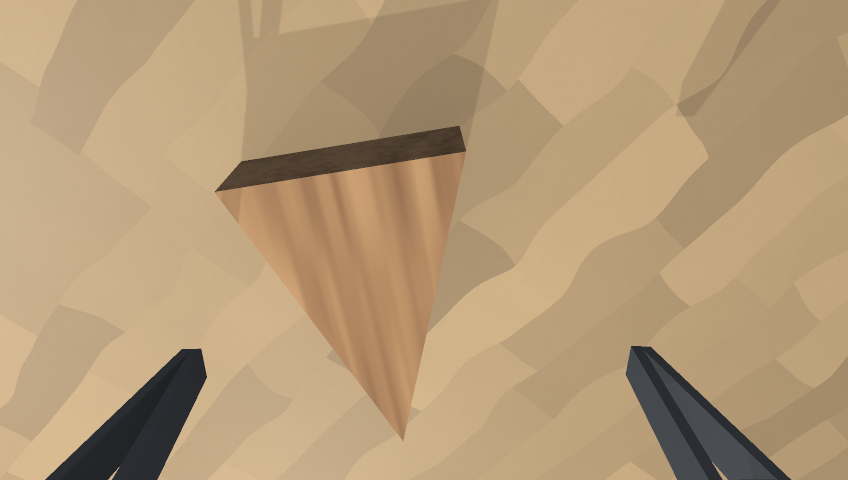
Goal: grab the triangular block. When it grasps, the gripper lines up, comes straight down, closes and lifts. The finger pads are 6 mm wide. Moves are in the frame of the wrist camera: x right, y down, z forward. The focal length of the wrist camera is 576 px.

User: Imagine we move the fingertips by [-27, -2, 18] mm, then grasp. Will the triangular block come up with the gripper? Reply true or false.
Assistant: true
